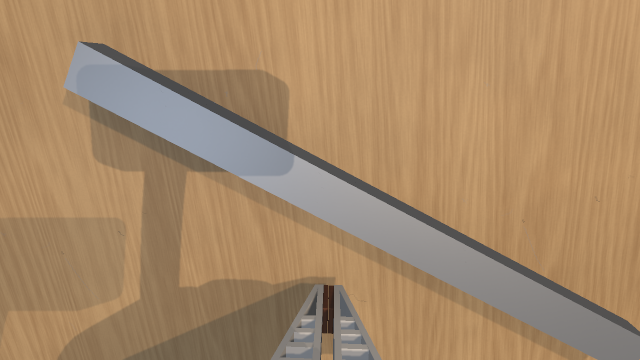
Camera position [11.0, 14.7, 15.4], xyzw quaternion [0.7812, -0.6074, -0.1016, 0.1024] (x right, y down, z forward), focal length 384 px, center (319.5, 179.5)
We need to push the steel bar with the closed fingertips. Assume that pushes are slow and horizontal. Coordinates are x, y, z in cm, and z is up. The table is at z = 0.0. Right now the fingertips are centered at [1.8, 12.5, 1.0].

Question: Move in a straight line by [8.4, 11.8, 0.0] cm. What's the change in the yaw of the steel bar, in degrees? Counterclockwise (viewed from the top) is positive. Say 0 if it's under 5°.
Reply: -8
